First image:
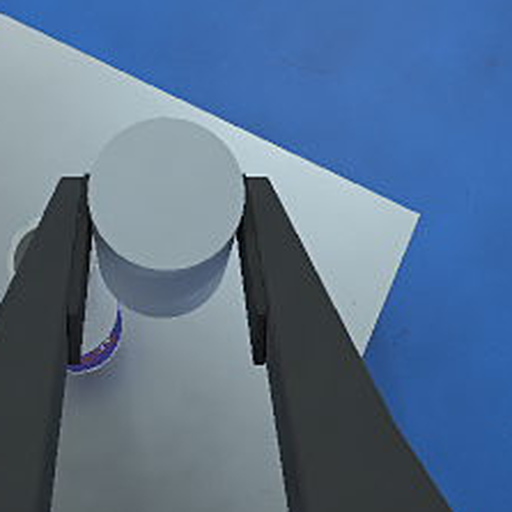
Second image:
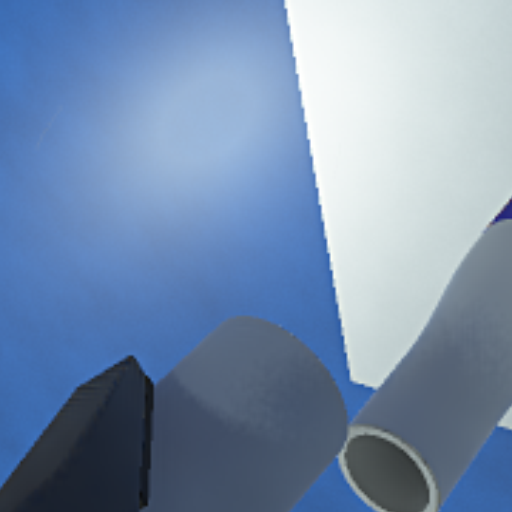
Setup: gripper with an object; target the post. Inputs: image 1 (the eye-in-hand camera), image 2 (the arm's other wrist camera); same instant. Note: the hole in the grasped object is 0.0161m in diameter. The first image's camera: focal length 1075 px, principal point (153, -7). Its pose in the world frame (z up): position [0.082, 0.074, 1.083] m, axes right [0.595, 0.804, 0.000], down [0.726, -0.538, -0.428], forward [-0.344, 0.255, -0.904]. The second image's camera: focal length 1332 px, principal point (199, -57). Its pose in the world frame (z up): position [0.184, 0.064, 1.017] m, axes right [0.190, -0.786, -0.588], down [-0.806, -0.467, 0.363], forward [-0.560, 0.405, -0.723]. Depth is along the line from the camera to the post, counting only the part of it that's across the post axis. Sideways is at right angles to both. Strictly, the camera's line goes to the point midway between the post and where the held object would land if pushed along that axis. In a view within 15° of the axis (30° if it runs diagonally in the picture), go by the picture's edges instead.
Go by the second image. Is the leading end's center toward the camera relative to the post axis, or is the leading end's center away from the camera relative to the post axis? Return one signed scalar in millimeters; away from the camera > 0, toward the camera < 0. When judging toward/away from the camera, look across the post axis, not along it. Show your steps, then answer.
The second image: leading end at (277, 388), post at (386, 475)
The first image: leading end at (162, 251), post at (50, 260)
Let g be the gap along the axis, d the offset away from the second image's camera, and s the offset to the right in the second image
s ≈ -16.1 mm
In the second image it looks 0.6 mm out along the axis: 0.79 g + 0.61 d + 0.03 s = 0.6
In the first image it looks -6.1 mm out along the axis: 0.22 g + 0.98 d - 0.01 s = -6.1
Solving: g = 7.6 mm, d = -8.1 mm
Answer: -8.1
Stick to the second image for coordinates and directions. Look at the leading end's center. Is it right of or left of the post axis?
left
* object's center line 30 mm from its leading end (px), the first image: (166, 195)
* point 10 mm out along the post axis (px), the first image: (44, 247)
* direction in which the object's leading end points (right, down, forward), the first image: [-0.01, 0.46, 0.89]
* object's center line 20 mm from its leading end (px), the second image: (172, 498)
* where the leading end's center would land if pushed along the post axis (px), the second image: (311, 350)
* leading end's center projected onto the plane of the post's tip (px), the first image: (162, 261)
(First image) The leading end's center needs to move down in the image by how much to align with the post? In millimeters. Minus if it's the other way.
-0.2
